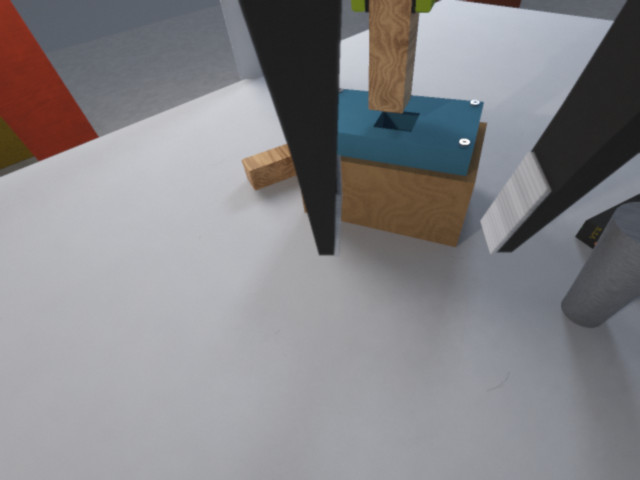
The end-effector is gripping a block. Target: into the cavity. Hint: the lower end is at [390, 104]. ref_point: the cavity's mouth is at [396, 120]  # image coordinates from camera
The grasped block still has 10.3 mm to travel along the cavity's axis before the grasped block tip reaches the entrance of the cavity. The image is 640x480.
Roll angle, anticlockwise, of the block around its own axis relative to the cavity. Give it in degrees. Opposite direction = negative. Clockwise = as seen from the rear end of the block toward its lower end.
-0.7
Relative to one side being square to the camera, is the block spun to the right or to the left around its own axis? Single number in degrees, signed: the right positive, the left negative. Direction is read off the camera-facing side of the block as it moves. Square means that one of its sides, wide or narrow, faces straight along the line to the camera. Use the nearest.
-14.9
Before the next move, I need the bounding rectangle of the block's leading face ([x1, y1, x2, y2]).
[370, 96, 409, 113]
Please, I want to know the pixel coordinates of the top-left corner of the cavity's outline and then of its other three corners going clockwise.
[383, 109], [420, 113], [411, 132], [372, 127]
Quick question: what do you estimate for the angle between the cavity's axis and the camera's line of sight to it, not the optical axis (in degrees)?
62.3 degrees
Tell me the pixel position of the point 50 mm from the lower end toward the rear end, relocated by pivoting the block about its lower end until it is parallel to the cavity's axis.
[395, 10]
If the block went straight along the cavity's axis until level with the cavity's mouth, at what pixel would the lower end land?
[389, 119]
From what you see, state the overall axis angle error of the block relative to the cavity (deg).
0.0 degrees
